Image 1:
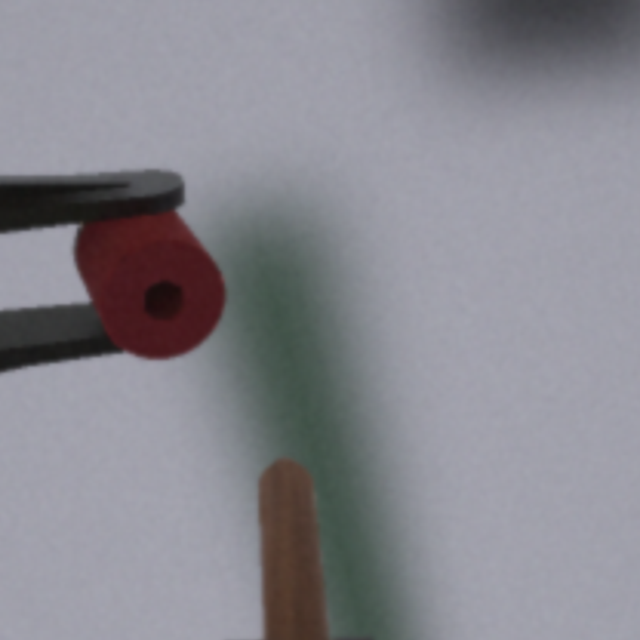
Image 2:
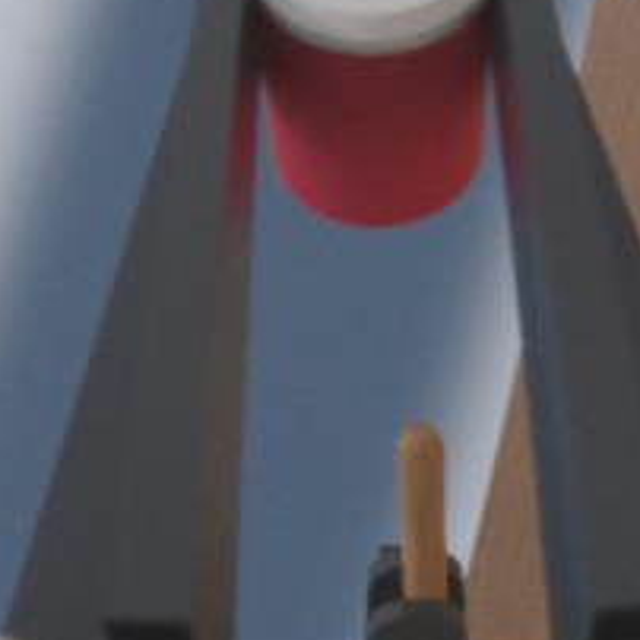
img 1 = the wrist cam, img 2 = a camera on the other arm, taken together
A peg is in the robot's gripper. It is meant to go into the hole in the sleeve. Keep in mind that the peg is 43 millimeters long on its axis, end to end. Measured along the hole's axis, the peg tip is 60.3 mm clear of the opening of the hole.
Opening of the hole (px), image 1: [163, 301]
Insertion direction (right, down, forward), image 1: [-0.30, -0.48, 0.83]
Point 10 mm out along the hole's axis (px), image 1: [179, 327]
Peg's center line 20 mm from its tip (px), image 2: [423, 524]
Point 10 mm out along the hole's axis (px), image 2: [380, 204]
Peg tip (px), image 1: [284, 470]
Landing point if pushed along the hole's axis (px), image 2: [424, 141]
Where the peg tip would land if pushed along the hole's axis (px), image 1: [161, 275]
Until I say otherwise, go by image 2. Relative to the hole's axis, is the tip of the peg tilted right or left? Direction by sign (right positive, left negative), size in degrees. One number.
-1
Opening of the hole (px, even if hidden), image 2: [378, 142]
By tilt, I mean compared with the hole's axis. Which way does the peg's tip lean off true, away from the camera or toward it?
Away
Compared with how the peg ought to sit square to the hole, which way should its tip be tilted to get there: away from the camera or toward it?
Toward it
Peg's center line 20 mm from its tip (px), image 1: [291, 572]
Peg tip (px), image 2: [420, 429]
